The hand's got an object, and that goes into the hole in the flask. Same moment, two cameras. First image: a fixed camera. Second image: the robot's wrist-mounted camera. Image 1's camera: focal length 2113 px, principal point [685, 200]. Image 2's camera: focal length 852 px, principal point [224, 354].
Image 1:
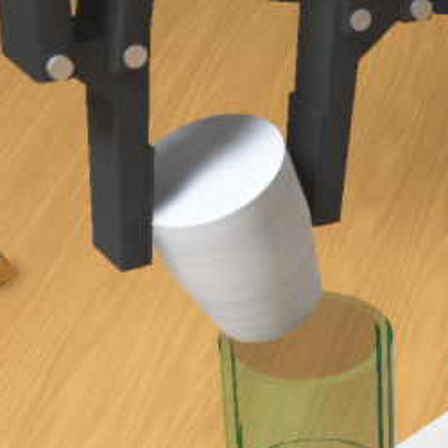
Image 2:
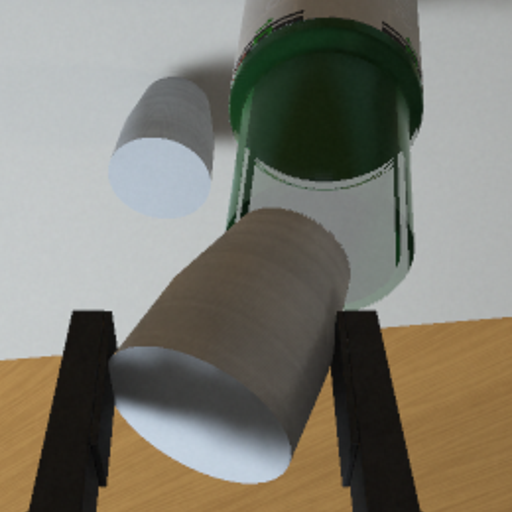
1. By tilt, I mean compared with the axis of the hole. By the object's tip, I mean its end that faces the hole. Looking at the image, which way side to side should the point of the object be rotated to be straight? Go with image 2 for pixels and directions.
Left
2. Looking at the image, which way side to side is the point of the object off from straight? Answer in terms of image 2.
Right
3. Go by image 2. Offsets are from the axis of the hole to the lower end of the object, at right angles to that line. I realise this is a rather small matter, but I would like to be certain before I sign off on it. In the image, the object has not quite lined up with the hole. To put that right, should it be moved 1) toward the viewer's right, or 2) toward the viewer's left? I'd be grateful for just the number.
1
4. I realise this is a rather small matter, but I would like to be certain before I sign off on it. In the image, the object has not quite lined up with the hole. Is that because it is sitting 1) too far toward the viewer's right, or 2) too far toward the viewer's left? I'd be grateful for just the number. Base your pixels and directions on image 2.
2
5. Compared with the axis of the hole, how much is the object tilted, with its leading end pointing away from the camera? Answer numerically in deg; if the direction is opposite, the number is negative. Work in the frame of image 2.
0
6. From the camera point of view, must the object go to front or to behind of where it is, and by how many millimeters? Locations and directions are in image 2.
To behind, 6.1 mm
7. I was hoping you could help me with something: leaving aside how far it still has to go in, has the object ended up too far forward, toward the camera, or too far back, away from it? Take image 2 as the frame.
forward
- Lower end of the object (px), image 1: [269, 301]
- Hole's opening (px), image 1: [306, 336]
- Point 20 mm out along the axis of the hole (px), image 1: [302, 259]
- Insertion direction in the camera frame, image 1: [-0.05, 0.86, 0.50]
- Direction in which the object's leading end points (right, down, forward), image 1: [0.20, 0.71, 0.67]
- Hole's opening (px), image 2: [317, 252]
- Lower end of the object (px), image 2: [290, 258]
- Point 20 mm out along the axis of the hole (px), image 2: [313, 329]
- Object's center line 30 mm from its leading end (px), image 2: [221, 374]
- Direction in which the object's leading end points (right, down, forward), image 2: [0.43, -0.72, 0.55]
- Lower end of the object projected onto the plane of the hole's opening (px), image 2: [292, 228]
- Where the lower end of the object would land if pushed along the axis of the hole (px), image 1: [270, 332]
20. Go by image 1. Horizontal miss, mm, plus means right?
-7.5 mm
